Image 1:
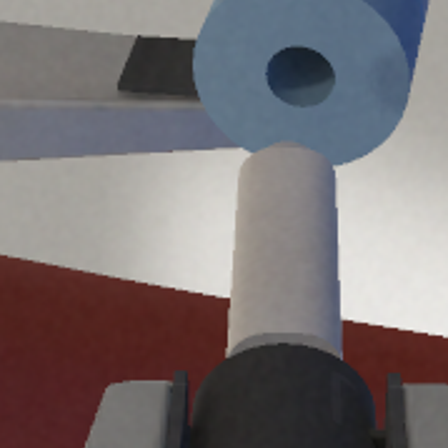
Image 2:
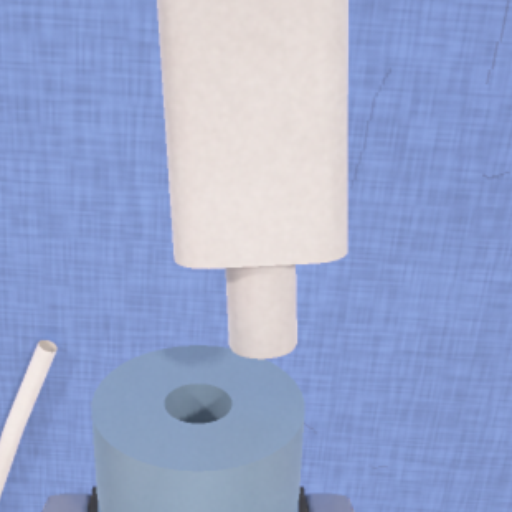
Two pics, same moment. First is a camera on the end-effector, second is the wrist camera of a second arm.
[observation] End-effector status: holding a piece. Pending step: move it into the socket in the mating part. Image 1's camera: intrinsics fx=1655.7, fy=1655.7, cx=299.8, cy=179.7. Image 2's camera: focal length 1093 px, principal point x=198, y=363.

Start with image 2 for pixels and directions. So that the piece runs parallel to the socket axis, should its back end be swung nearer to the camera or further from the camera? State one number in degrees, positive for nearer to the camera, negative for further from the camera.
9.3

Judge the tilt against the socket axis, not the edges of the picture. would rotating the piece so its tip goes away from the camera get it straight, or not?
yes

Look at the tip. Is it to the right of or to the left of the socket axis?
right

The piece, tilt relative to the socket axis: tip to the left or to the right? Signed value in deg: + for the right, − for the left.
3.4

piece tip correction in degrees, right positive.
-3.4
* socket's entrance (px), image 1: x=300, y=77
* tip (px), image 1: x=287, y=169
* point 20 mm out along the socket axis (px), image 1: x=256, y=210
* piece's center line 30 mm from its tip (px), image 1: x=284, y=394
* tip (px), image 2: x=263, y=345
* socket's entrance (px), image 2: x=198, y=403
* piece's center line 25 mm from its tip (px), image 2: x=253, y=40
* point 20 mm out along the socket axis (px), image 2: x=198, y=194
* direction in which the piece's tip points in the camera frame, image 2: [0.05, 0.91, 0.41]
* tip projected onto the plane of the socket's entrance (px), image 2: x=260, y=403
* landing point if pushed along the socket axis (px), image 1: x=299, y=131

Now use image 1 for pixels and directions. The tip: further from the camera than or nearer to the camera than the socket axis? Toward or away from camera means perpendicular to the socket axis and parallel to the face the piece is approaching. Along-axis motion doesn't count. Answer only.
further

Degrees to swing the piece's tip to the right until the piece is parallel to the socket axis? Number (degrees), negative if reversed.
8.3

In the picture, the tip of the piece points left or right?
left
